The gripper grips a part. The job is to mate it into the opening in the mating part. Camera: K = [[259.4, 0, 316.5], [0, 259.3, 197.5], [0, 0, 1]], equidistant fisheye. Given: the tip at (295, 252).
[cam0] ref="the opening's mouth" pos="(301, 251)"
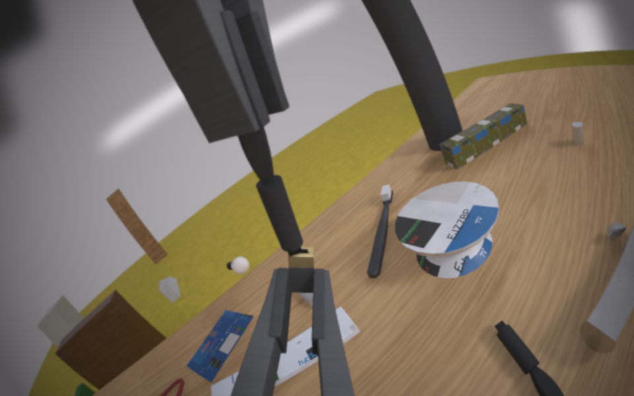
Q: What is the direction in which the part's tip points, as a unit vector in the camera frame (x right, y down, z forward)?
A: [0.21, 0.81, 0.55]
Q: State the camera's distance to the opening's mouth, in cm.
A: 12.2 cm
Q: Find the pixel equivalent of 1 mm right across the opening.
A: 2.1
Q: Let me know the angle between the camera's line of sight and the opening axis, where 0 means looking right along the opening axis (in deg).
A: 55°
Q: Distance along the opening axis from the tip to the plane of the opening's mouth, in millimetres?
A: 1 mm
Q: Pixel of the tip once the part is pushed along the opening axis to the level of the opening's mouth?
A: (295, 254)
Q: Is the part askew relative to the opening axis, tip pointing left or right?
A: right
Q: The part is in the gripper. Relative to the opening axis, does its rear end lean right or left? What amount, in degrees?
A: left, 13°
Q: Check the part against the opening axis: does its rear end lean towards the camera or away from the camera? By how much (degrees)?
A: towards, 9°
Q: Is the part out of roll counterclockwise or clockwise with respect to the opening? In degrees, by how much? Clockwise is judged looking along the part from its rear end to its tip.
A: Unclear from this view: probably between 3° clockwise and 26° counterclockwise. A closer look or another angle would help.
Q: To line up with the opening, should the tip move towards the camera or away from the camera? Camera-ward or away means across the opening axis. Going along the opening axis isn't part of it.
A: away
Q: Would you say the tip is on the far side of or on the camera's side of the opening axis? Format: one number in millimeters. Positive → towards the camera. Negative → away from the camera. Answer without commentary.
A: +3
